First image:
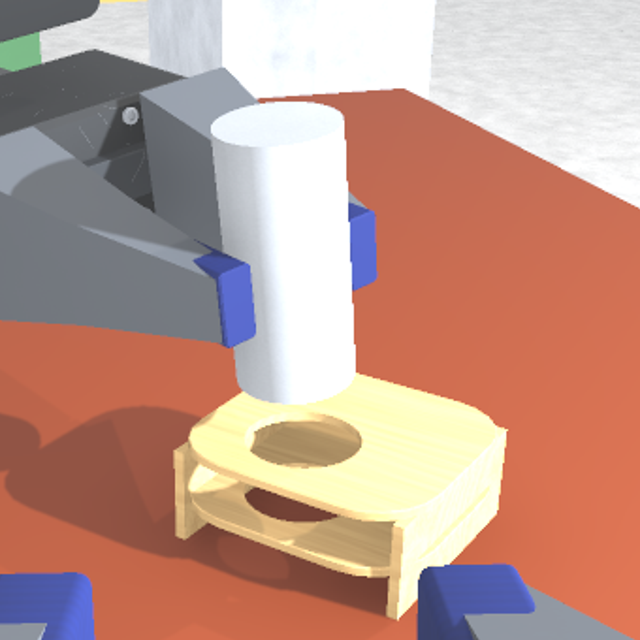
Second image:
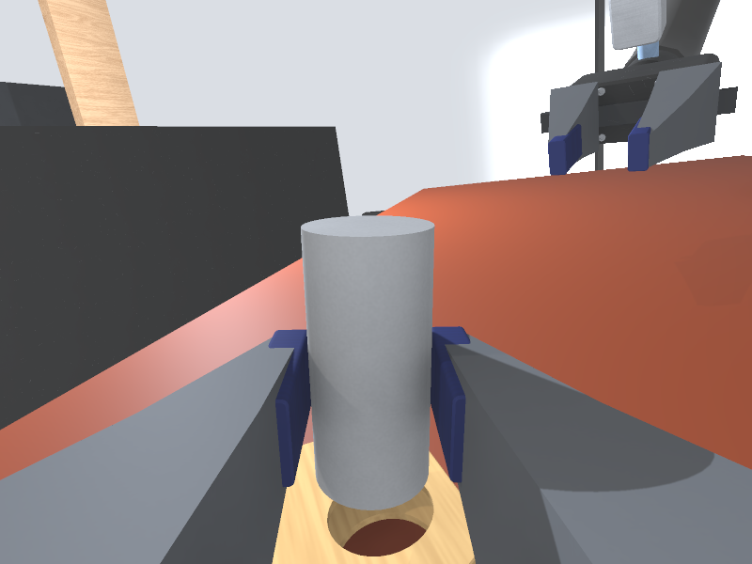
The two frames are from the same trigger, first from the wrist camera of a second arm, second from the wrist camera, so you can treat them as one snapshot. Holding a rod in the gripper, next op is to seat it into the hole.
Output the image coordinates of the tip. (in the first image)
[296, 373]
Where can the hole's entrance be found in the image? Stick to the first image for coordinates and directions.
[303, 438]
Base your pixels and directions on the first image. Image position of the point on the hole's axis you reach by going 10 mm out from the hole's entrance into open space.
[304, 405]
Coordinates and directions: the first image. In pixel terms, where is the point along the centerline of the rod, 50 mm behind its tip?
[282, 190]
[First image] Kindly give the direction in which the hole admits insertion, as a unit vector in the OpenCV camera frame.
[-0.02, 0.88, 0.48]
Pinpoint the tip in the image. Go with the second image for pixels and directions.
[372, 467]
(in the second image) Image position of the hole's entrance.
[380, 509]
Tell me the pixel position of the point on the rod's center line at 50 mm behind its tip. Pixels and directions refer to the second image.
[369, 292]
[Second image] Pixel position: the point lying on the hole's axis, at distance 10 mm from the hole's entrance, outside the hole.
[375, 481]
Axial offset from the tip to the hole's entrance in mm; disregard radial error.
17.8 mm
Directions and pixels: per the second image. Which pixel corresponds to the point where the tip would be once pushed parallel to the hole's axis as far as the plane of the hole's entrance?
[380, 519]
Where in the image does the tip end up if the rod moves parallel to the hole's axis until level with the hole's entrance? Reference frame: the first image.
[294, 434]
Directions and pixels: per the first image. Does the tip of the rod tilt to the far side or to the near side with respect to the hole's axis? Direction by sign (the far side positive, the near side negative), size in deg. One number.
+5
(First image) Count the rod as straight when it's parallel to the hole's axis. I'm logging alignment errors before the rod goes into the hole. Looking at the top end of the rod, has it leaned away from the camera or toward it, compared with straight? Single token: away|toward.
toward
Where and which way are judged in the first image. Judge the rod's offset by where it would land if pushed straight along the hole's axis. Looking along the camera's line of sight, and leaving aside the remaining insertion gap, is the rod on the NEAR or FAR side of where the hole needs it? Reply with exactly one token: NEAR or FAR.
FAR
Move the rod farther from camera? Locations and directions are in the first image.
No
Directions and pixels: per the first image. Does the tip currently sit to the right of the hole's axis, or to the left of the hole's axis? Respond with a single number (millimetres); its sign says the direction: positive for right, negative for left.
-2.4
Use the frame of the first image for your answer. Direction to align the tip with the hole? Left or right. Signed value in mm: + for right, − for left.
+2.4
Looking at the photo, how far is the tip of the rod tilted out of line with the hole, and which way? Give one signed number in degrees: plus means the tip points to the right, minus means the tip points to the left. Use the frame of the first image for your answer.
5°
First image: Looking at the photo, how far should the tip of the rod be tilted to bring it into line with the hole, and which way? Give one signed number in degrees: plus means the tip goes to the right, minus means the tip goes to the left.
-5°
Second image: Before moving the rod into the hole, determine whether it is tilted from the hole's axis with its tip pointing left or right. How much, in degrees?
left, 7°
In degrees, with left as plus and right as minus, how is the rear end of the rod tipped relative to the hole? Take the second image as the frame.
-7°
